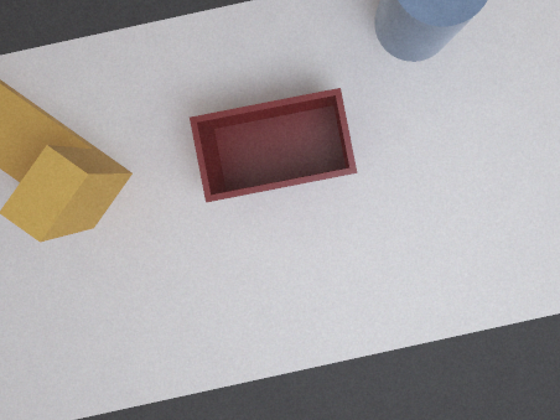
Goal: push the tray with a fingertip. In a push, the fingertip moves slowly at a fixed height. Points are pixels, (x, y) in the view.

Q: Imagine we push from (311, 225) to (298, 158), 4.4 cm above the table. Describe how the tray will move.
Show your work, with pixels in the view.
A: In the view, it goes mostly up.
The center of mass is at (277, 147).
The push's line passes right of the center of mass.
Pushing up, right of the center of mass, turns it counterclockwise.
Answer: It slides, and turns counterclockwise by about 15° (seen from above).
